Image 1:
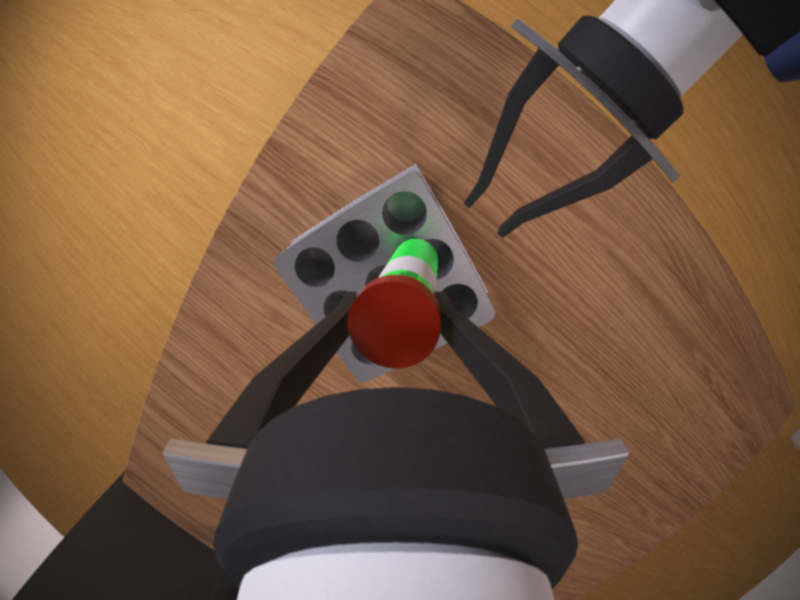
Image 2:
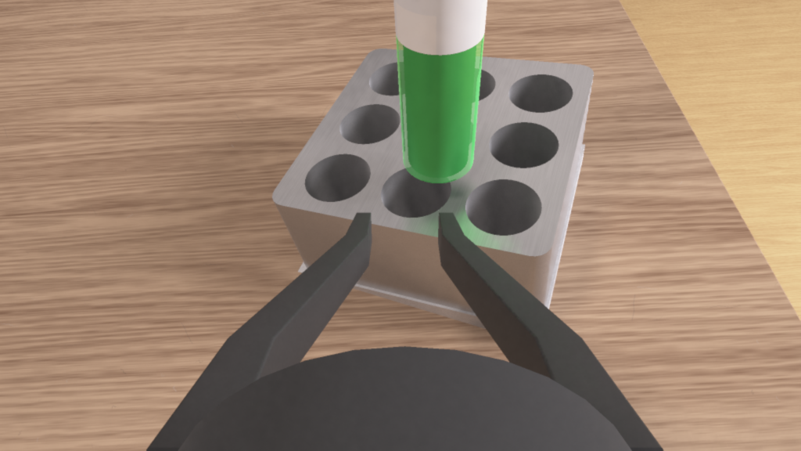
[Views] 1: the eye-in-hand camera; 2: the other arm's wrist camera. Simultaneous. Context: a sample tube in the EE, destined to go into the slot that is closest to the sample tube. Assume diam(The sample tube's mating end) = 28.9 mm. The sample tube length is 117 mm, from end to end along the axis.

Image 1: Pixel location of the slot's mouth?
[432, 259]
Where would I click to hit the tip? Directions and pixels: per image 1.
[416, 260]
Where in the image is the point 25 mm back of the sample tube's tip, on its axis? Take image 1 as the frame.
[413, 268]
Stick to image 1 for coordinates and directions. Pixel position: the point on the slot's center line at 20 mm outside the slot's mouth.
[433, 268]
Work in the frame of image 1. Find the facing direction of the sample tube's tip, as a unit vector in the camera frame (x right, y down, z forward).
[0.12, -0.32, 0.94]
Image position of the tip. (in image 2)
[438, 159]
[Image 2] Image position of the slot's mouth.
[415, 190]
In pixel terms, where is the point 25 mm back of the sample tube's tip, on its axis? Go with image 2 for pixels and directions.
[438, 111]
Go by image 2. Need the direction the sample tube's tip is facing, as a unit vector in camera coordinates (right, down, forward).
[0.04, 0.63, 0.77]
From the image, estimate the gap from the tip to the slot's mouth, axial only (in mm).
12.2 mm
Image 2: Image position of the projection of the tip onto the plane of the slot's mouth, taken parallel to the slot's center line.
[440, 180]
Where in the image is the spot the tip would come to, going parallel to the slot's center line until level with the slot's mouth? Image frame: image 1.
[415, 255]
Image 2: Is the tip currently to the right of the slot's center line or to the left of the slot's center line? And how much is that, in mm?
right, 11.2 mm
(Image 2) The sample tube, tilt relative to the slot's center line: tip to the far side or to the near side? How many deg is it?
far side, 1 degree
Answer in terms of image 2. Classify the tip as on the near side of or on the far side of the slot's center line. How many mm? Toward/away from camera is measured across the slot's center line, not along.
far side, 3.9 mm
